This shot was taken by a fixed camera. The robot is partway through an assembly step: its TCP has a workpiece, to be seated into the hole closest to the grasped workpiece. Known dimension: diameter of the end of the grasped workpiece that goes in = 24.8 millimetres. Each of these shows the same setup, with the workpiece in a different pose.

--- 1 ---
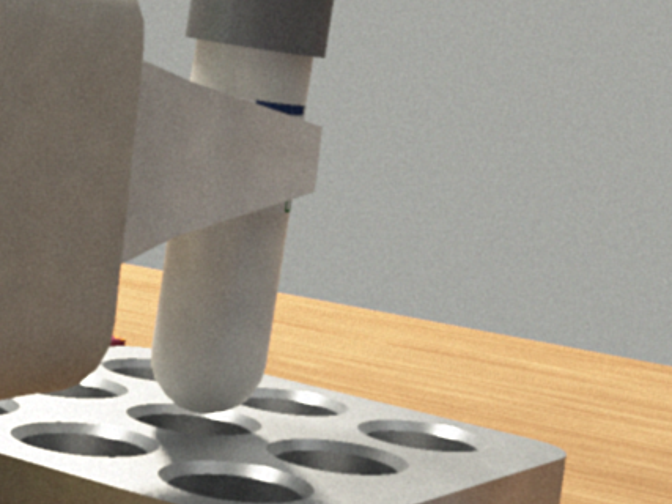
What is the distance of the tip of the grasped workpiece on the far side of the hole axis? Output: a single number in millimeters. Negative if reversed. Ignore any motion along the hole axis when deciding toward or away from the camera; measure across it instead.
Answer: -2.7

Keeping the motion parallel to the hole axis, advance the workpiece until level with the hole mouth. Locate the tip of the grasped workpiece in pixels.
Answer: x=199, y=421

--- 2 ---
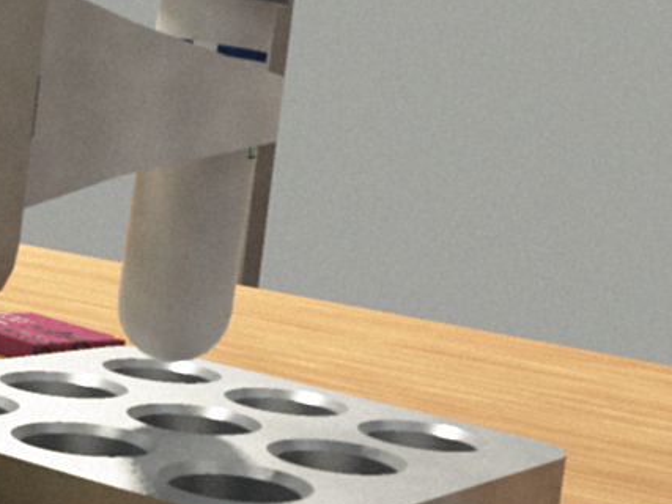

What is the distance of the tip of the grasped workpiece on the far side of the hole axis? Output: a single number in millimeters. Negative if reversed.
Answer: -0.3

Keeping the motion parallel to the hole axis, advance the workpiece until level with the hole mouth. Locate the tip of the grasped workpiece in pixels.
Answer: x=160, y=415
